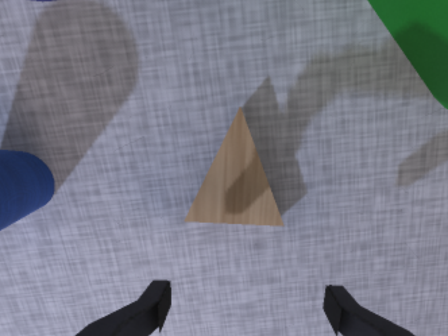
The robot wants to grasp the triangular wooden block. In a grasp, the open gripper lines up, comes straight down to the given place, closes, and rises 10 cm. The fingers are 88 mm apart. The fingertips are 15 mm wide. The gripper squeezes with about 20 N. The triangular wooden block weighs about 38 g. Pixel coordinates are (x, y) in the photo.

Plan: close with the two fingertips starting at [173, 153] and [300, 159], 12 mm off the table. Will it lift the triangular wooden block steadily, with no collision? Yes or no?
Yes
